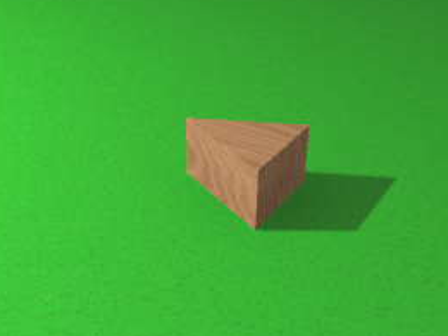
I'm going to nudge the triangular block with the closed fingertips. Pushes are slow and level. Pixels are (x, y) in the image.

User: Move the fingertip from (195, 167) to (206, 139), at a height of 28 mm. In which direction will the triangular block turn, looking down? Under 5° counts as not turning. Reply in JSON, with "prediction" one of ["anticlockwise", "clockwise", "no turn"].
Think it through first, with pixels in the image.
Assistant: In the image, it goes mostly up.
The center of mass is at (249, 165). Projected to the push's height, it's at (249, 153).
The push's line passes left of the center of mass.
Pushing up, left of the center of mass, turns it clockwise.
Answer: {"prediction": "clockwise"}
